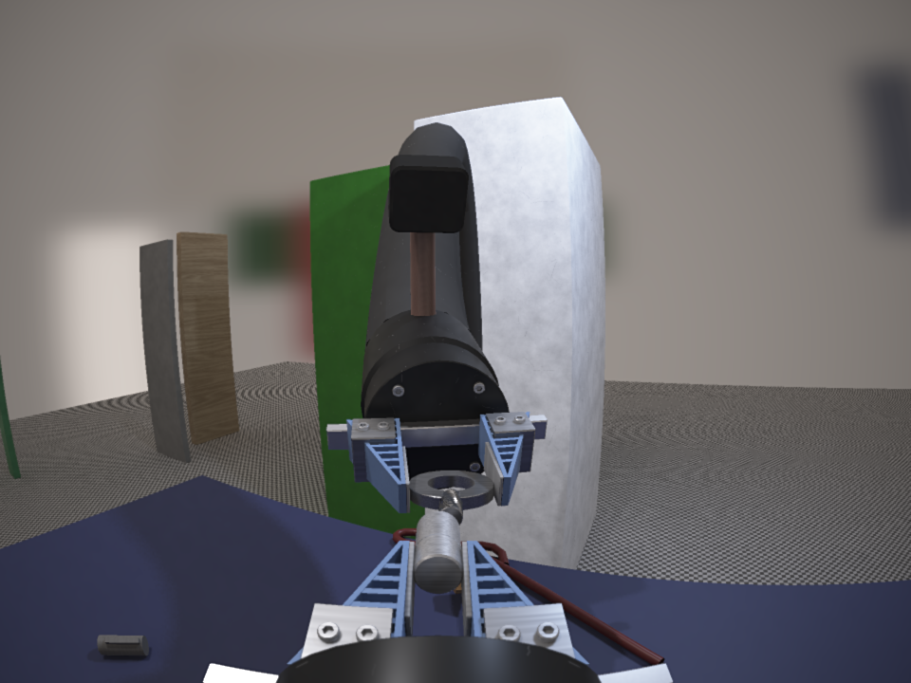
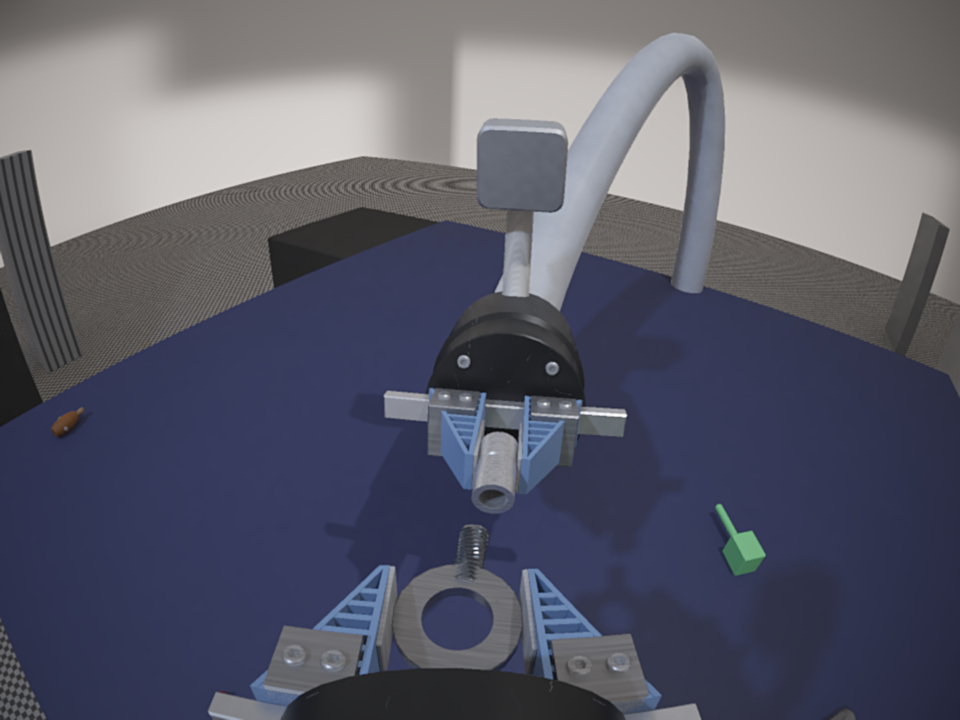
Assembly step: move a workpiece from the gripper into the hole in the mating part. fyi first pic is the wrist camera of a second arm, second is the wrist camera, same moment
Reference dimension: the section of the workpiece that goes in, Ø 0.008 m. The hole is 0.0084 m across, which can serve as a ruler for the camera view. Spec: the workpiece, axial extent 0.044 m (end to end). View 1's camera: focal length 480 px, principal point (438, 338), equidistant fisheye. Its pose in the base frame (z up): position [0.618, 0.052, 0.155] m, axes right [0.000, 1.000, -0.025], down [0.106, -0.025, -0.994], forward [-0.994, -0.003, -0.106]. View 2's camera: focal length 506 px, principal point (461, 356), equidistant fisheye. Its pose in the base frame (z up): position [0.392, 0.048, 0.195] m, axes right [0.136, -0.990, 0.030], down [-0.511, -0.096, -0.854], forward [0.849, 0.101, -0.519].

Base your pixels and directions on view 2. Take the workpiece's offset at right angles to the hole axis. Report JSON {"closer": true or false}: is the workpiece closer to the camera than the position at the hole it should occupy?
{"closer": false}
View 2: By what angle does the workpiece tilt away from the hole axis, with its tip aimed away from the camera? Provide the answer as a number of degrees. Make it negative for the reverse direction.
-5
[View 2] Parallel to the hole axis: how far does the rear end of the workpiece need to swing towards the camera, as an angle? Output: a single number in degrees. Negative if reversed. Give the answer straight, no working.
5
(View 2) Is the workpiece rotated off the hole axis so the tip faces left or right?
right
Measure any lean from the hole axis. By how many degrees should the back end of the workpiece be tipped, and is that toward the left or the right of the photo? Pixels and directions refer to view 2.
2°, toward the right.
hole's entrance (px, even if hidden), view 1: (438, 529)
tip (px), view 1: (450, 518)
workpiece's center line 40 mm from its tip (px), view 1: (451, 478)
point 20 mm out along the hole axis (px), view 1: (438, 500)
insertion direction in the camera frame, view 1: [0.00, 0.11, -0.99]
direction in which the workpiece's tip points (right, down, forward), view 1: [-0.03, 0.03, -1.00]
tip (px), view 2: (474, 532)
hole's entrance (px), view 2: (492, 499)
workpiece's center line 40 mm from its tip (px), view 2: (448, 665)
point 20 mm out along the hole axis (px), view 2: (485, 553)
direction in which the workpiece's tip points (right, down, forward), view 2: [0.17, -0.57, 0.80]
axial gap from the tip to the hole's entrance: 11.3 mm
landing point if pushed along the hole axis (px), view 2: (479, 502)
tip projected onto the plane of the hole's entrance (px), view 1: (451, 535)
